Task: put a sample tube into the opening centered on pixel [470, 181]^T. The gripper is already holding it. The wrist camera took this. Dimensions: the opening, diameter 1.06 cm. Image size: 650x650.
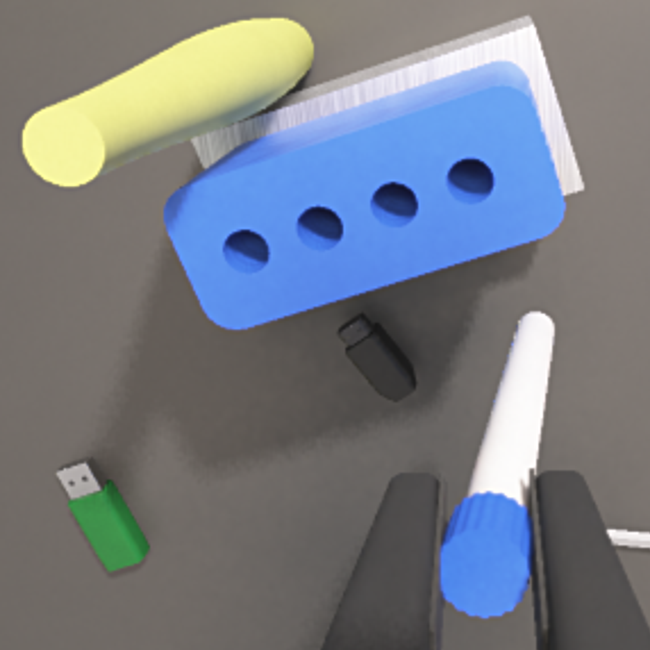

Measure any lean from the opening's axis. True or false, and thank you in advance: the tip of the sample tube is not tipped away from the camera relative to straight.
False

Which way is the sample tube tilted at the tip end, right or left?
Right

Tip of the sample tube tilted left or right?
Right

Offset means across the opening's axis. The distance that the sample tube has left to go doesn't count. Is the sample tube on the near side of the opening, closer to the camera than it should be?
No

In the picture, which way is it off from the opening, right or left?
right

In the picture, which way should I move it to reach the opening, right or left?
left

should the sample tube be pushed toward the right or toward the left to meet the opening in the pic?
toward the left
